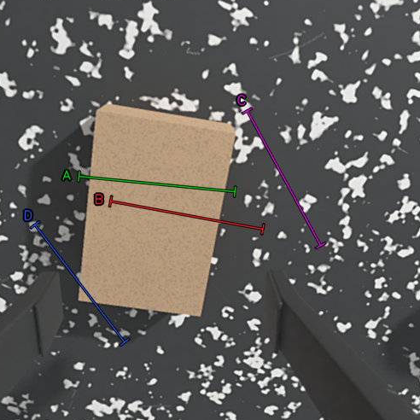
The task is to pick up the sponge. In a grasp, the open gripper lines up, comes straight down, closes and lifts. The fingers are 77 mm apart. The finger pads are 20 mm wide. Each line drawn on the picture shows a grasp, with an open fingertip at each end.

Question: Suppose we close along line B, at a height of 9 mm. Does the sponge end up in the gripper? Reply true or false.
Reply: false
